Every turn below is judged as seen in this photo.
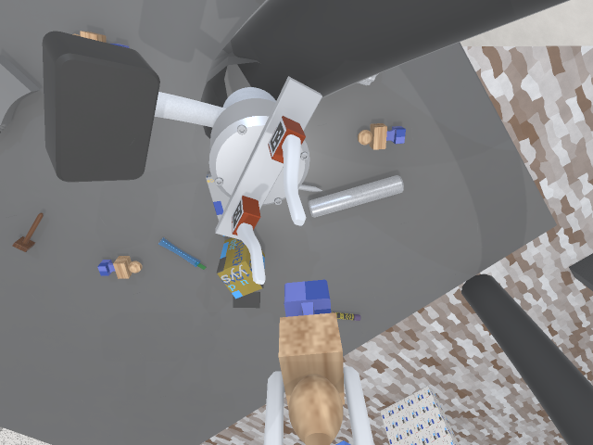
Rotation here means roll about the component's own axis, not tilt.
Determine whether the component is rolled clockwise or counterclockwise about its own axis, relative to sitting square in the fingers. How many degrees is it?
1 degree counterclockwise
